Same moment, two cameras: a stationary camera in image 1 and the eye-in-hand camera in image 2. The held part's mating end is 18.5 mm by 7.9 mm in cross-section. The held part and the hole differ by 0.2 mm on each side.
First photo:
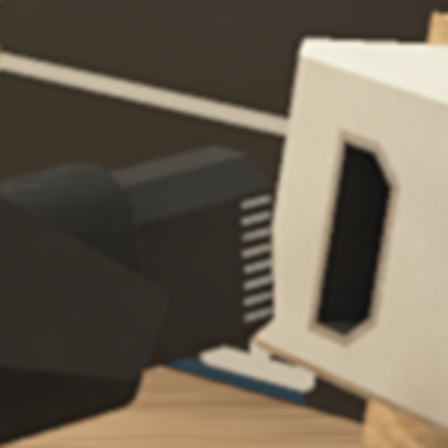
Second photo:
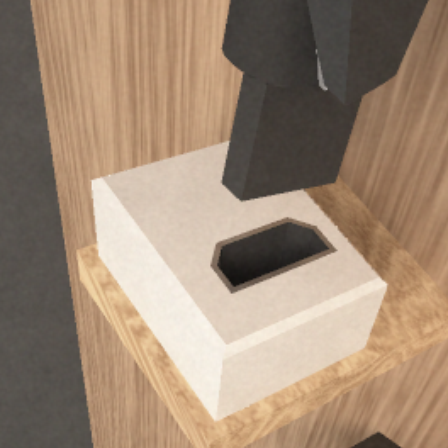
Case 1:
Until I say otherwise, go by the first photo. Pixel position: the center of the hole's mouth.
(355, 242)
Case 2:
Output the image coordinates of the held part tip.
(246, 245)
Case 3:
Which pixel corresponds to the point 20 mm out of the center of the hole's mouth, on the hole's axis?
(191, 241)
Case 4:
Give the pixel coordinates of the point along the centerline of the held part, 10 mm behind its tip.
(167, 267)
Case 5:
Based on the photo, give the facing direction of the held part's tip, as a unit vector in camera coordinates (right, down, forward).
[0.83, -0.19, 0.53]
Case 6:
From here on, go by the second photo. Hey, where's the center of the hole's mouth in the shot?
(269, 250)
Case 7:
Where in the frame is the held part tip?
(274, 178)
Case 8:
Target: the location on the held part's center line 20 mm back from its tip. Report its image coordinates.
(306, 50)
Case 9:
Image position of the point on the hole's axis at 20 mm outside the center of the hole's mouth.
(285, 156)
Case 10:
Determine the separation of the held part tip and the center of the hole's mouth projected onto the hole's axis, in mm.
14.6 mm
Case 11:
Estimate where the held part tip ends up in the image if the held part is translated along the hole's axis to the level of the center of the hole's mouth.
(263, 244)
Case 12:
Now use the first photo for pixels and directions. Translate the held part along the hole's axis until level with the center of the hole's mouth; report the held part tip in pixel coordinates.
(365, 245)
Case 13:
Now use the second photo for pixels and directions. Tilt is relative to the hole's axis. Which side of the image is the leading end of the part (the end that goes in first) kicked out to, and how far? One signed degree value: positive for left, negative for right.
4°
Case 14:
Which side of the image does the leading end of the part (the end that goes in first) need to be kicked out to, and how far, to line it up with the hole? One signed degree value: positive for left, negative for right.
-4°
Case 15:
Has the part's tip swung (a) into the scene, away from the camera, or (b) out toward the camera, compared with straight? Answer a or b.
b
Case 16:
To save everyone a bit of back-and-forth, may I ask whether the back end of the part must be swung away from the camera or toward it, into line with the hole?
Toward
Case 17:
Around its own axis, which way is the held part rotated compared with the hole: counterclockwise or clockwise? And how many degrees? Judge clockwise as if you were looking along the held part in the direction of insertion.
counterclockwise, 3°
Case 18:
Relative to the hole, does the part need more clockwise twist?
Yes.
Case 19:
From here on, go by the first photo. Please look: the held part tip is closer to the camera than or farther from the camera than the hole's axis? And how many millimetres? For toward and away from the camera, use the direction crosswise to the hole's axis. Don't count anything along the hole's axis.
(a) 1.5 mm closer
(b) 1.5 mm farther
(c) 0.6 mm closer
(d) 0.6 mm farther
a
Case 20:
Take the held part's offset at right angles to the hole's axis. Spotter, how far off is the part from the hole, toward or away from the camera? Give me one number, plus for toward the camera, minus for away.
+1.5 mm
